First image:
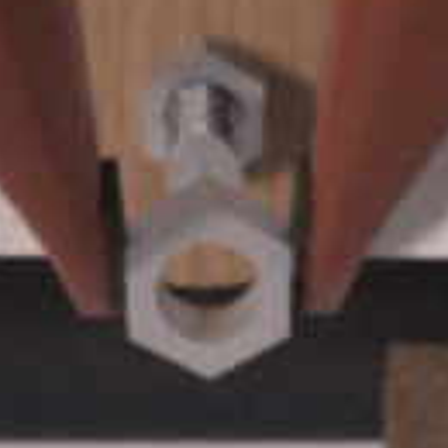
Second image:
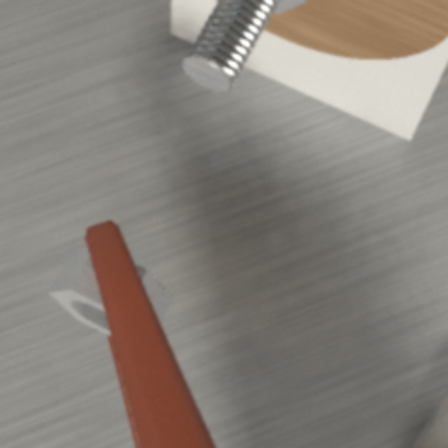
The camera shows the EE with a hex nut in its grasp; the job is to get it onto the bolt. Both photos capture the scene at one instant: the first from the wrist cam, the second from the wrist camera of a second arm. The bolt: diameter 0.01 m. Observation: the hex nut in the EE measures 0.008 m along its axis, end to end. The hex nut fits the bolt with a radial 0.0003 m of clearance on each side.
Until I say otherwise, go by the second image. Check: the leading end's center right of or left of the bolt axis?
right
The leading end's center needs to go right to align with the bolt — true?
no
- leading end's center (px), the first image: (208, 261)
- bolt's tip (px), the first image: (203, 173)
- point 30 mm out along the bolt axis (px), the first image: (204, 264)
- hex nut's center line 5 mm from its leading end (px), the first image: (208, 279)
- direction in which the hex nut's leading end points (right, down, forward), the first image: [0.00, -0.54, 0.84]
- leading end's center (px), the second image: (123, 272)
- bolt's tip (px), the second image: (206, 75)
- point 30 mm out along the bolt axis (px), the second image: (127, 218)
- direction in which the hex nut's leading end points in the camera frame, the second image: [0.45, -0.82, 0.36]
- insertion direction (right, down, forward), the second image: [0.45, -0.82, 0.36]
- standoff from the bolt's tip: 38.6 mm
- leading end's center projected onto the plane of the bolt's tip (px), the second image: (226, 85)
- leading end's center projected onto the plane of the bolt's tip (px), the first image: (206, 142)
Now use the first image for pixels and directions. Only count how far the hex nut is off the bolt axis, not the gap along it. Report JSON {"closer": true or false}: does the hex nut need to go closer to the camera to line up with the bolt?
{"closer": false}
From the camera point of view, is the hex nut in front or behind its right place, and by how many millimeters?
In front, 3.8 mm
